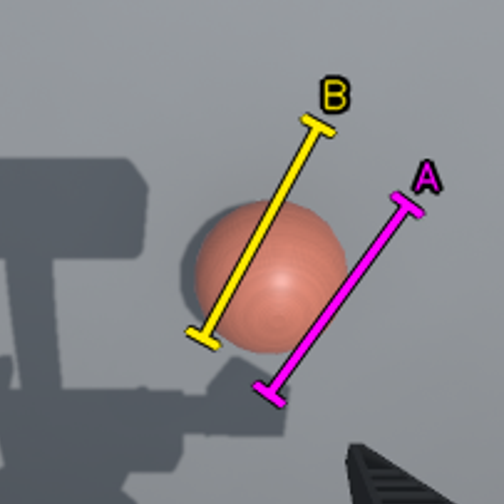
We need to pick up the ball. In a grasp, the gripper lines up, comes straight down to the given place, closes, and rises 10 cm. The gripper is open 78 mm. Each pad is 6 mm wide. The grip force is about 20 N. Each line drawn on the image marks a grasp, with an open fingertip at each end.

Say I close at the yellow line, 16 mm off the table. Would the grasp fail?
No
